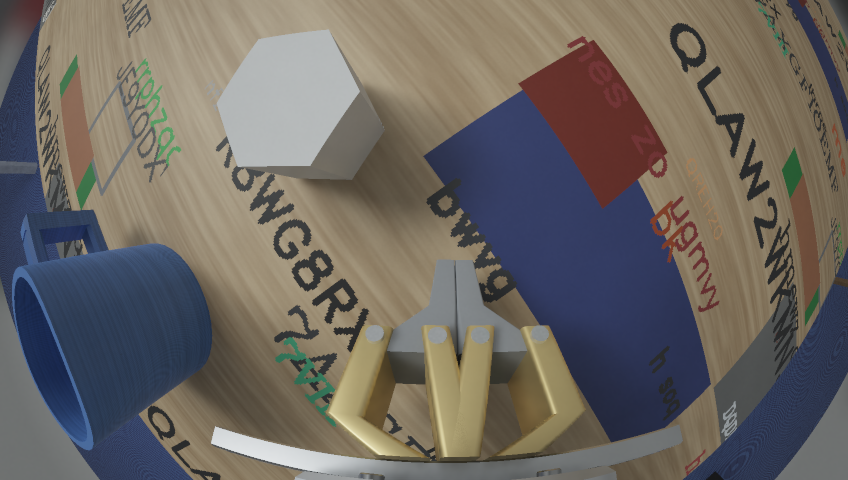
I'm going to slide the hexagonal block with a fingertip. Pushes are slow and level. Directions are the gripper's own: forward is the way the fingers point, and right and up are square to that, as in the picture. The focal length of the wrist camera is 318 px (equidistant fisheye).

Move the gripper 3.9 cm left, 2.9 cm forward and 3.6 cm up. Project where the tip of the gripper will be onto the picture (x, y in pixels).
(335, 144)

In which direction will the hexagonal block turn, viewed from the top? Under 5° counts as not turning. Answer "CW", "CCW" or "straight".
straight
